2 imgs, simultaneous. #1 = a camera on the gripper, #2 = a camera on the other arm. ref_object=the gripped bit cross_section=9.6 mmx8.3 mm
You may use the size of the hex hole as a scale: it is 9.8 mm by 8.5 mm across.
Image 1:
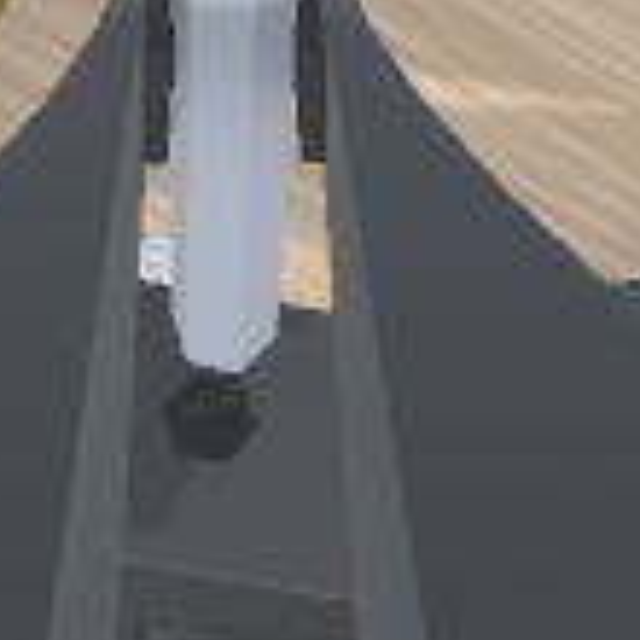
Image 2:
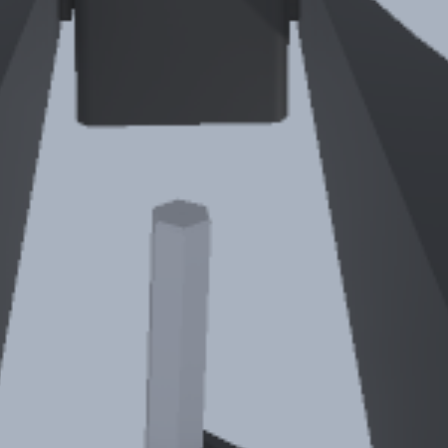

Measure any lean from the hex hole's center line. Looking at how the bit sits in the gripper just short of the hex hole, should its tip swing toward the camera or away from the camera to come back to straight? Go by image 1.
Its tip should swing 2° away from the camera.

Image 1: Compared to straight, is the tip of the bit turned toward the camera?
Yes

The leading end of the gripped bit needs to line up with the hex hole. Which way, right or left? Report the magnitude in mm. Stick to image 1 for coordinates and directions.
left, 1 mm

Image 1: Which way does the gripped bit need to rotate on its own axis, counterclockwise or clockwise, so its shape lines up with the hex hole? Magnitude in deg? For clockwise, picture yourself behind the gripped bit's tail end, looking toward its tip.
counterclockwise, 4 degrees

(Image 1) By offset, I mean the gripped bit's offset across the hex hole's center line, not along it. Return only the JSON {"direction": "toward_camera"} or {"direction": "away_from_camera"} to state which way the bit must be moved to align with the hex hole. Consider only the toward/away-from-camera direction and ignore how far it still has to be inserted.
{"direction": "away_from_camera"}

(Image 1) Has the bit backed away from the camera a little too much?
No
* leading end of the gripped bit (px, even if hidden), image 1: (223, 328)
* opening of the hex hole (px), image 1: (210, 417)
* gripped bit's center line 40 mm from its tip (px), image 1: (232, 69)
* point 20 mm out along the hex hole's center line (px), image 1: (208, 322)
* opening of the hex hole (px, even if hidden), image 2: (172, 71)
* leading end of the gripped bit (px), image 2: (181, 213)
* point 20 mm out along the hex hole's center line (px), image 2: (173, 197)
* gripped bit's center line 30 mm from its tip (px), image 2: (175, 396)
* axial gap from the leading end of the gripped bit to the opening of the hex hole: 22 mm
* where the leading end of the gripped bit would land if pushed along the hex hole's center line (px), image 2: (180, 75)
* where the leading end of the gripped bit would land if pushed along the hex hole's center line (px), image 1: (225, 431)
